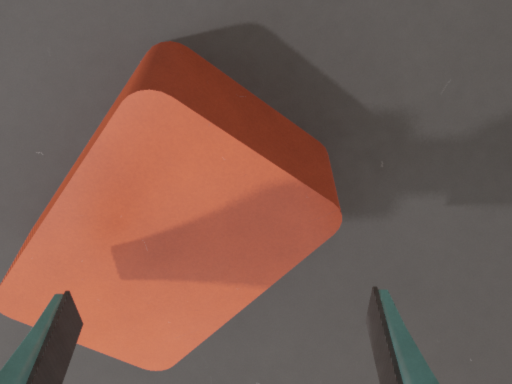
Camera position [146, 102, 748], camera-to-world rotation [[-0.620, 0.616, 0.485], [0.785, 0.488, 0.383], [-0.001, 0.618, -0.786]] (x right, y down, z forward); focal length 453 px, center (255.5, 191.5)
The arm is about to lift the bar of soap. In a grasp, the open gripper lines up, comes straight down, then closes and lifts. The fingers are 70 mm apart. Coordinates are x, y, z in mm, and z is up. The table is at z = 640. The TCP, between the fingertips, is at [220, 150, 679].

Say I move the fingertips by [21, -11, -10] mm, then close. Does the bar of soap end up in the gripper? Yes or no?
No

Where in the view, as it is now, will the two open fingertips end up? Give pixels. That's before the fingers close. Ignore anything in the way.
[18, 296] and [276, 293]
